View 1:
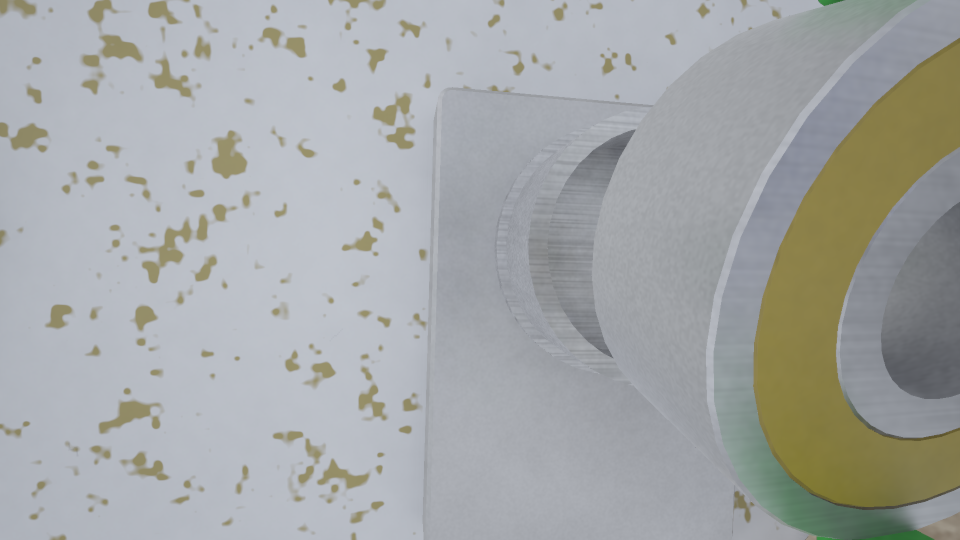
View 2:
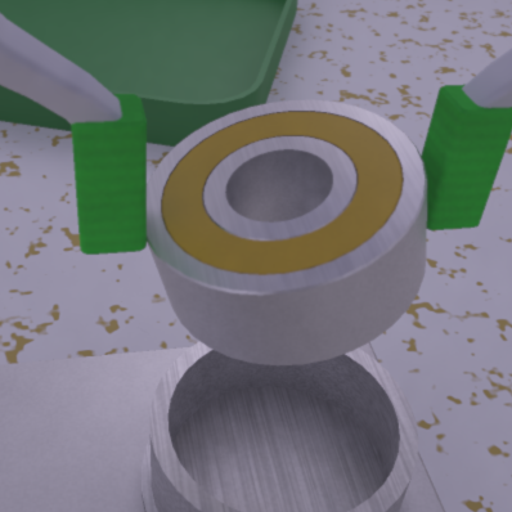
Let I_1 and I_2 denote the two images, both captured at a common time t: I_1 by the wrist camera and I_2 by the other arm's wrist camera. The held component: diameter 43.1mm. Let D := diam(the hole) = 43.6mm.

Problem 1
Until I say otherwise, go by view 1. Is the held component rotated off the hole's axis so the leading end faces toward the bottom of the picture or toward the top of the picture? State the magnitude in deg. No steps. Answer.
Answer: up, 15 degrees
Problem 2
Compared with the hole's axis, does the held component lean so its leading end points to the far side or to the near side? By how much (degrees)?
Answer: near side, 3 degrees
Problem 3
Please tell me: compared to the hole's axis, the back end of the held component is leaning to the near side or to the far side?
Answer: far side
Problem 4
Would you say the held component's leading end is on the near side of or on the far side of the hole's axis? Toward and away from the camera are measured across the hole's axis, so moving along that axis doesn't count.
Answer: near side
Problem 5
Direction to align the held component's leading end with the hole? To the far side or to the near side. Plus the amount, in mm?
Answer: far side, 6.8 mm
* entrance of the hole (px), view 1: (664, 248)
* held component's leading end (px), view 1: (782, 243)
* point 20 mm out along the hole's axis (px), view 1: (747, 246)
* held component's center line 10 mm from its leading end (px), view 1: (882, 271)
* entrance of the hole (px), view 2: (283, 417)
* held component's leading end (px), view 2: (292, 258)
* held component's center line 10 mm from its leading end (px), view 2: (284, 215)
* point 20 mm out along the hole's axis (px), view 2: (295, 343)
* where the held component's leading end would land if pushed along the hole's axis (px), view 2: (274, 390)
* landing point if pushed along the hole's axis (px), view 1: (629, 248)
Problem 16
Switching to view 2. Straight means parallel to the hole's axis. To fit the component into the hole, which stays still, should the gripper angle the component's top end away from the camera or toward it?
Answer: Angle the top end 9 degrees away from the camera.
